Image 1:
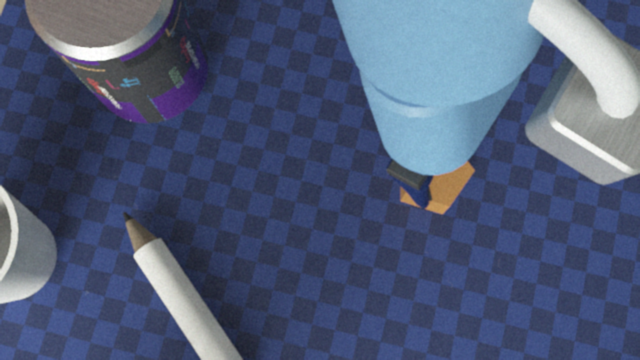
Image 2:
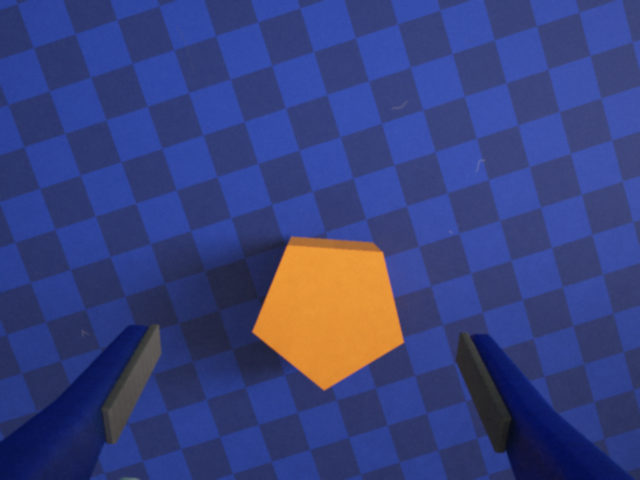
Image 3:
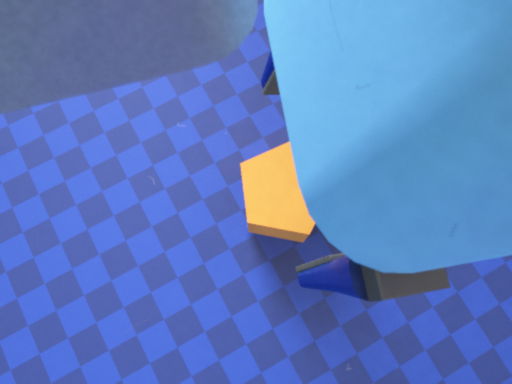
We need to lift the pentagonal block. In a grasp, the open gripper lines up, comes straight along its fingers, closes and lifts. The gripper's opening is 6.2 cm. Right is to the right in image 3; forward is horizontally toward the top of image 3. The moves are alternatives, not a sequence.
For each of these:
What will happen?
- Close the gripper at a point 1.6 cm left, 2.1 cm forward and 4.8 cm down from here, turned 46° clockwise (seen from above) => It slips out as the fingers close.
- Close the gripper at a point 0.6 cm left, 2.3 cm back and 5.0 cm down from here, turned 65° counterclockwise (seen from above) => The fingers miss it, and close on air.
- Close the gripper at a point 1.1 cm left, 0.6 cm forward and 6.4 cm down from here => A finger hits the table on the way in.
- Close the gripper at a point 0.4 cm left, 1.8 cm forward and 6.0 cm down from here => A finger hits the pentagonal block on the way in.
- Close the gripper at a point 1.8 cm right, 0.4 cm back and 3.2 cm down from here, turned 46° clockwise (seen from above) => The fingers miss it, and close on air.
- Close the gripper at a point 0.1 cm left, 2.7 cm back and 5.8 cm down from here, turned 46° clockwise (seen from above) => A finger hits the pentagonal block on the way in.
